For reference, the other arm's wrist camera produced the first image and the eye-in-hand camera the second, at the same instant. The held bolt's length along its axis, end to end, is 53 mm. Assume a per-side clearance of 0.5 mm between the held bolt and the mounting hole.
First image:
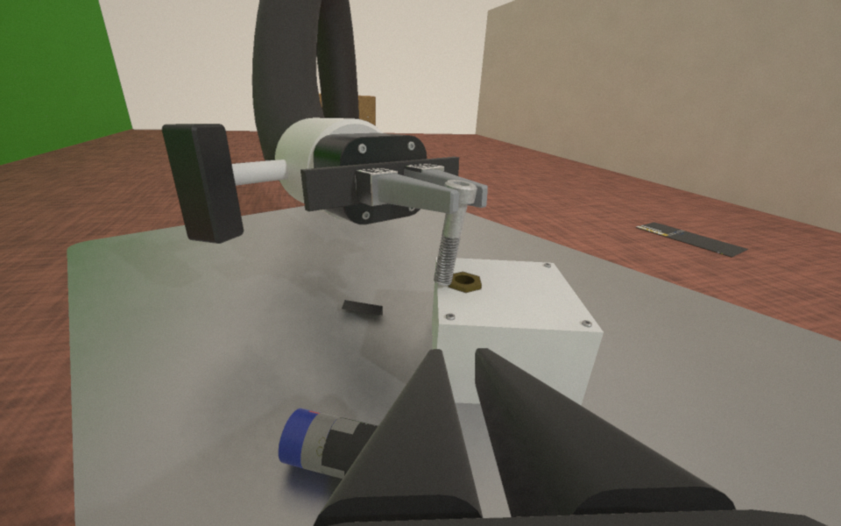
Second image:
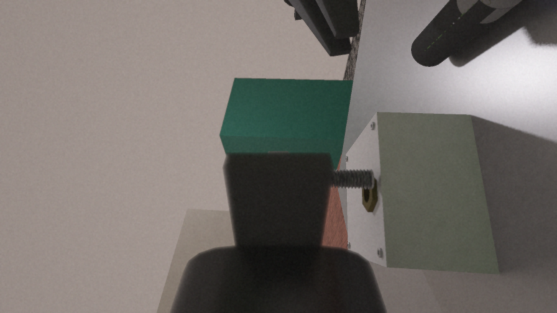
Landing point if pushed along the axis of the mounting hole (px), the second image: (373, 179)
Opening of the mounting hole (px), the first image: (464, 279)

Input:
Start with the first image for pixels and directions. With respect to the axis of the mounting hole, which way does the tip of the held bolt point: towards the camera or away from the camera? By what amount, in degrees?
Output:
Towards, 1°

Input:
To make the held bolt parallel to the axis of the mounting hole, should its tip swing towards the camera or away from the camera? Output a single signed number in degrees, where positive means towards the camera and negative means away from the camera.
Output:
-1
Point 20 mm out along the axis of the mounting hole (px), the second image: (328, 190)
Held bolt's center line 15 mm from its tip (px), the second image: (340, 178)
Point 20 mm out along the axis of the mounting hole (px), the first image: (468, 245)
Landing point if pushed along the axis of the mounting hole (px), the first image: (442, 282)
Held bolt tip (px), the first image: (442, 281)
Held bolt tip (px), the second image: (372, 179)

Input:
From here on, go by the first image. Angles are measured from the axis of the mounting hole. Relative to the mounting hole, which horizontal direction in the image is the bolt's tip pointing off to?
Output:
Left

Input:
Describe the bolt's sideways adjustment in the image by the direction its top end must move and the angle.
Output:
Left, 6°
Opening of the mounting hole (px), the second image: (366, 192)

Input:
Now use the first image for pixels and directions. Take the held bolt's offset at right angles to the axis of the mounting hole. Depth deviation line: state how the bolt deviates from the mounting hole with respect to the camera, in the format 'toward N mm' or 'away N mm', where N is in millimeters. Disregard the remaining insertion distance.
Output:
toward 5.8 mm

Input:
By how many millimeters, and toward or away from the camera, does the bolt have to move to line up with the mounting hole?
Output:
5.8 mm away from the camera.
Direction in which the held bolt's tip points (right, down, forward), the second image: [0.99, 0.00, -0.15]
